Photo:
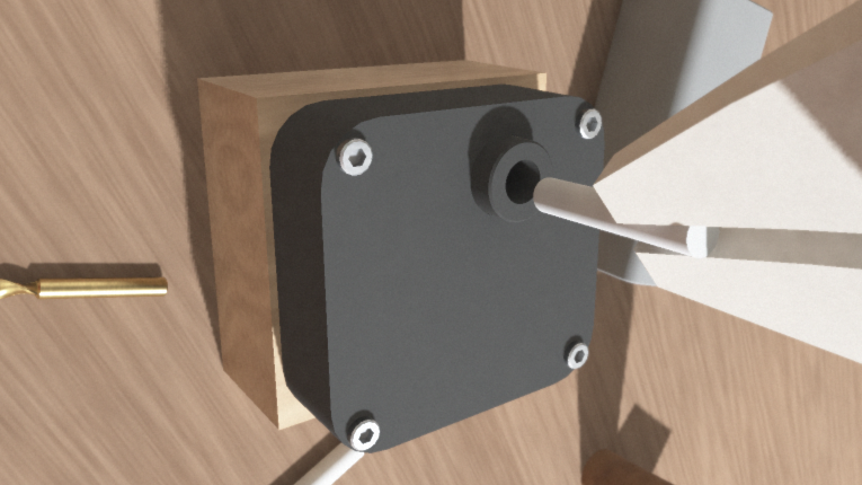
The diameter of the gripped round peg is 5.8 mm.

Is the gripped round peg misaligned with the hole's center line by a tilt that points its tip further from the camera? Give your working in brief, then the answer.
Tip at [547, 194]
30 mm back along its center line: [682, 230]
If it were straight, that would be at [697, 244]
The difference has a component of 17.2 px nearer to the camera
At about 4.46 px/mm, that's 17.2 / 4.46 = 3.9 mm
Its tail end leans asin(3.9 / 30) = 7° that way, so its tip points further from the camera
So: yes
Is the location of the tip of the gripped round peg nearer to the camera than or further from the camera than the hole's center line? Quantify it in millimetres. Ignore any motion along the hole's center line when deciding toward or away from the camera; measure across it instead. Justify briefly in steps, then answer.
Tip at [547, 194], hole at [523, 182]
Gap along the axis ≈ 9.4 mm
Pushed straight in, it lands at [511, 182]
Its miss has a component of 11.2 px nearer to the camera
Scale that way ≈ 4.29 px/mm
Offset = 11.2 / 4.29 = 2.6 mm
So: 2.6 mm nearer
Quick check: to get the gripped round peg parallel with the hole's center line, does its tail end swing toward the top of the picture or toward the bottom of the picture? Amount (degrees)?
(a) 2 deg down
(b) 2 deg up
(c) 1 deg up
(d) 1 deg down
a
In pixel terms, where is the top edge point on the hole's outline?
[530, 160]
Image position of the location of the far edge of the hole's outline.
[538, 187]
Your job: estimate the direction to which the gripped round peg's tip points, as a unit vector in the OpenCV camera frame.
[-0.52, -0.18, 0.84]
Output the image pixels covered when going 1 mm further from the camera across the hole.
4.2
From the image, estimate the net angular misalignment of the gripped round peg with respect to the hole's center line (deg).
8
